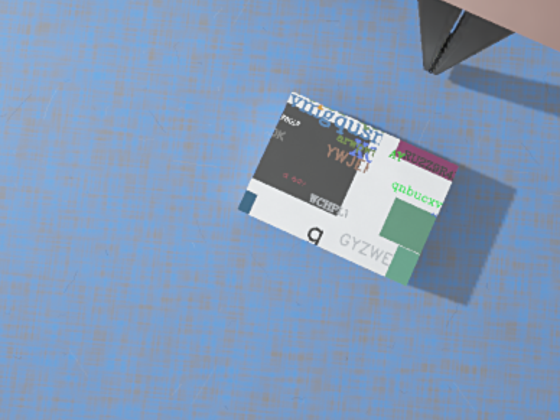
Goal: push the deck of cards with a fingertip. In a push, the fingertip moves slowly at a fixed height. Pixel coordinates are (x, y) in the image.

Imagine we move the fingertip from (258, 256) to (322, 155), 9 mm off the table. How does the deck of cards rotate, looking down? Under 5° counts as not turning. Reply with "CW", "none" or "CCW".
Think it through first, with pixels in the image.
In the image, it goes mostly up.
The center of mass is at (348, 188).
The push's line passes left of the center of mass.
Pushing up, left of the center of mass, turns it clockwise.
Answer: CW
